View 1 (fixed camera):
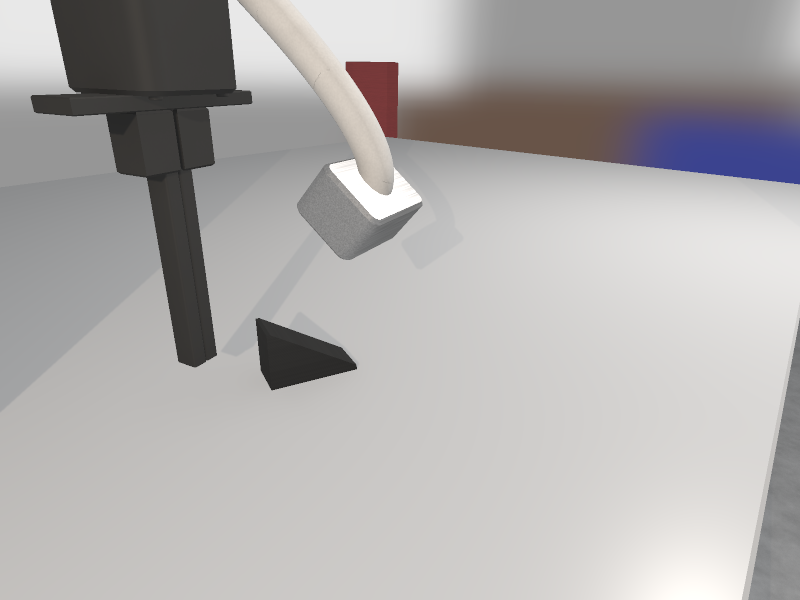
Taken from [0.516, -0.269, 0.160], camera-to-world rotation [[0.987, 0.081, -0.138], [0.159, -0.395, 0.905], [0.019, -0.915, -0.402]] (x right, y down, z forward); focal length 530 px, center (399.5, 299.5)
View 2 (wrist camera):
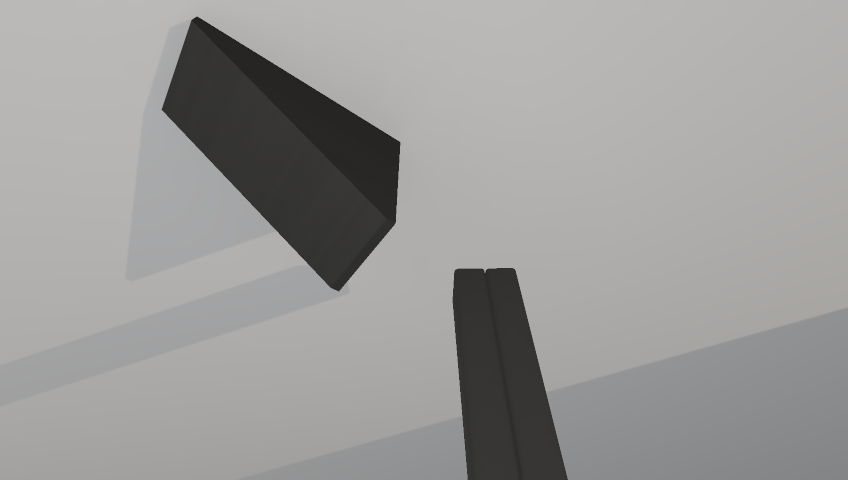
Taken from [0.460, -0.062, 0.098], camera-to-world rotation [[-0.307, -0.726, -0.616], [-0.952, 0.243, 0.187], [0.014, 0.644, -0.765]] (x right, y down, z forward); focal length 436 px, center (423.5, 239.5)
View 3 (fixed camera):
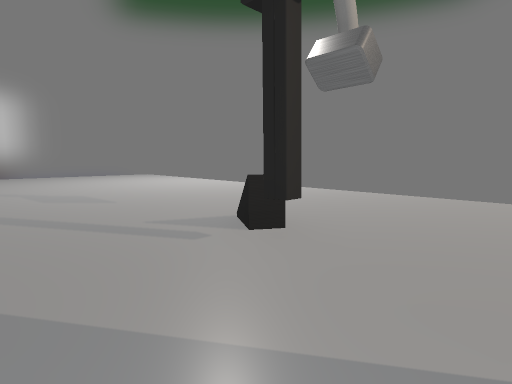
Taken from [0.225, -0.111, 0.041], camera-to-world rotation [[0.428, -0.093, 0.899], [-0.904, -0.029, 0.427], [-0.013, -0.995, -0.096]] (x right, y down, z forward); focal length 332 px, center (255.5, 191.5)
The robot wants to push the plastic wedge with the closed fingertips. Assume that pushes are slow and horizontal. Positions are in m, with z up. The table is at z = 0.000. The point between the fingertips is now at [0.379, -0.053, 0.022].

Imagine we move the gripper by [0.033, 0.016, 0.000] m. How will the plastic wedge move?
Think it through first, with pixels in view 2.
The push goes from [483, 286] to [374, 200].
In view 2, it goes mostly left.
The center of mass is at [305, 162]. Projected to the push's height, it's at [294, 189].
The push's line passes above the center of mass.
Pushing left, above the center of mass, turns it counterclockwise.
Answer: It slides, and turns counterclockwise by about 15° (seen from above).

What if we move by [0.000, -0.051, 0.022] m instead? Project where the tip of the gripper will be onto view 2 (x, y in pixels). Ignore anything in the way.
[755, 309]

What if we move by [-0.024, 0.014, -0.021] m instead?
[451, 296]
